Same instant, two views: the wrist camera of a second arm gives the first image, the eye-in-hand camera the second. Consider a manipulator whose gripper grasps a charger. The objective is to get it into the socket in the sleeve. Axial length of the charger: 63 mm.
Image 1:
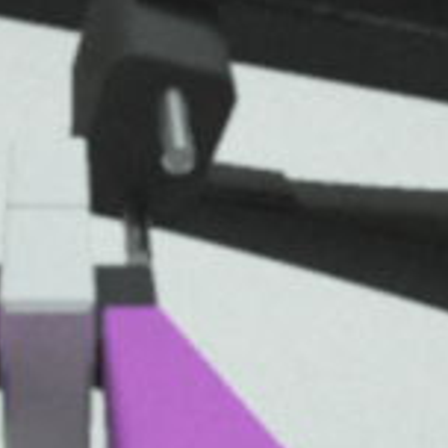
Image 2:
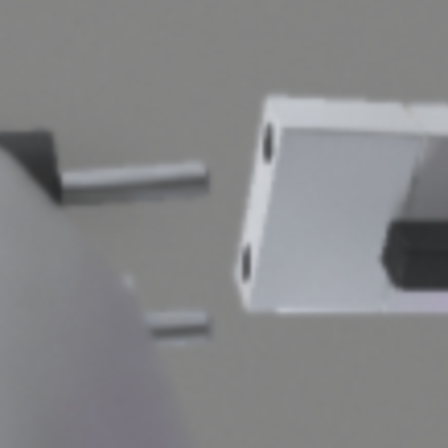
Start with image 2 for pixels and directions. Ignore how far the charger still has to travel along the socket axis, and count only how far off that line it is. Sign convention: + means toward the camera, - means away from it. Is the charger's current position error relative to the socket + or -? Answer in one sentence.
The error is +.
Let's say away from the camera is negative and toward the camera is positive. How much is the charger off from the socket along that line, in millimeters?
+15.2 mm
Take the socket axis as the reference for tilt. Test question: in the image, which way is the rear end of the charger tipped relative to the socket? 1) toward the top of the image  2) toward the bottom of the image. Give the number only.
2
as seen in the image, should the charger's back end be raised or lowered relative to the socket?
it should be raised.
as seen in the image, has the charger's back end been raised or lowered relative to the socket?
it's been lowered.
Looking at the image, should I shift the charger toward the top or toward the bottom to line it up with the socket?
Shift it toward the top of the image.
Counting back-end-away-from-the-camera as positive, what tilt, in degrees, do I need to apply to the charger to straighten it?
-3 degrees
